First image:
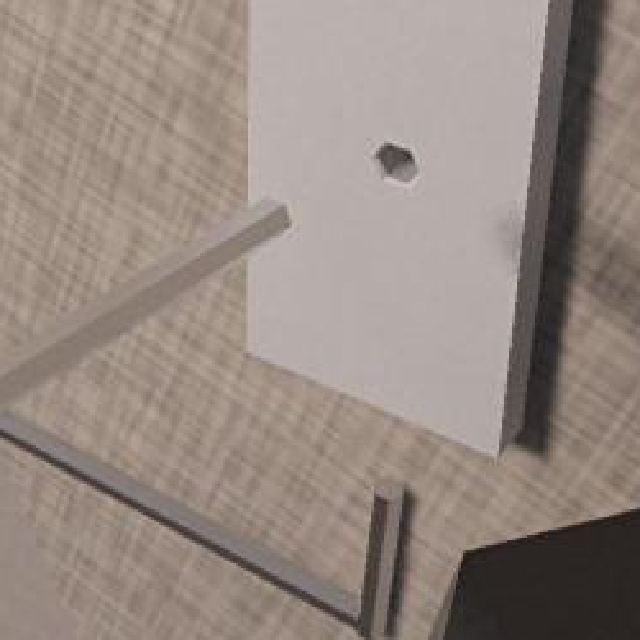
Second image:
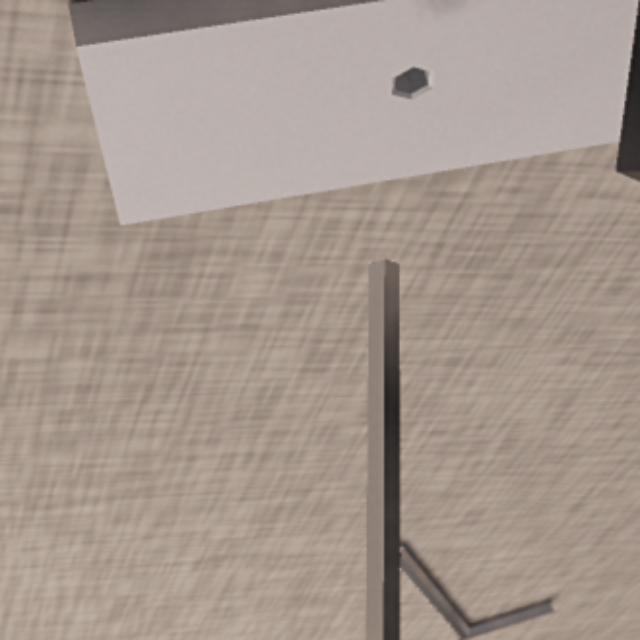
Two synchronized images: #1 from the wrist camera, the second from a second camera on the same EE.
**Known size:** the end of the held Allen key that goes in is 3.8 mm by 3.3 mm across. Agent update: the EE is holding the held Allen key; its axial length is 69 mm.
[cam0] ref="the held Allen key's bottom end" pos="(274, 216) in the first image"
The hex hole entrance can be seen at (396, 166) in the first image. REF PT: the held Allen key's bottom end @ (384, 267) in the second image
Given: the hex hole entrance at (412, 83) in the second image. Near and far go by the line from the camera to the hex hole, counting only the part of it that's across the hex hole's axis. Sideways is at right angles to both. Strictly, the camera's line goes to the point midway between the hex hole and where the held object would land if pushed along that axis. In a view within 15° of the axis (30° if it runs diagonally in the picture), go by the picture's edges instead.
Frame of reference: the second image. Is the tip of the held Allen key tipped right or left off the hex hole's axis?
Right
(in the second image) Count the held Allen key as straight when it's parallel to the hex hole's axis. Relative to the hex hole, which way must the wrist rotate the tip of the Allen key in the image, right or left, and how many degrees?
Left, 13 degrees
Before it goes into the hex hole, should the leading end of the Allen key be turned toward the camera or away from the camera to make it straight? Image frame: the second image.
toward
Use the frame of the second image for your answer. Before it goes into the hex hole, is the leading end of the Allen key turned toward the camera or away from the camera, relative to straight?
away
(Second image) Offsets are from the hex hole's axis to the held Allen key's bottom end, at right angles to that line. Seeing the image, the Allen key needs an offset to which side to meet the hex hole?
The right
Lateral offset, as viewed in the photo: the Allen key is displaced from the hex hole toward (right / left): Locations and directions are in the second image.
Left
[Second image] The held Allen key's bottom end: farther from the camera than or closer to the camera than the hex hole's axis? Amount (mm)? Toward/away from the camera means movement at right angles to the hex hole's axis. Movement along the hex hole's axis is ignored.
1.9 mm closer
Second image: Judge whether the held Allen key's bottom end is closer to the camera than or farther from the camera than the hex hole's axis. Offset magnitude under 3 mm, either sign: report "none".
none
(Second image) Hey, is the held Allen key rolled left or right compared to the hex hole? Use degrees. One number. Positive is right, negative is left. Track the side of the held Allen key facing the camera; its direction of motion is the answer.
0
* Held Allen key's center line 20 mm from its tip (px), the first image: (151, 291)
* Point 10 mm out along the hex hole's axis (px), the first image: (346, 216)
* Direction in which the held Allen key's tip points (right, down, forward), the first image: [0.63, -0.29, 0.72]
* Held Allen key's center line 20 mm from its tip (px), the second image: (383, 432)
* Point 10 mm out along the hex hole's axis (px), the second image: (433, 152)
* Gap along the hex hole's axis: 23.9 mm
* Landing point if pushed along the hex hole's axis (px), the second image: (337, 94)
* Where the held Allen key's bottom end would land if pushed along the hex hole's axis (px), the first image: (403, 93)
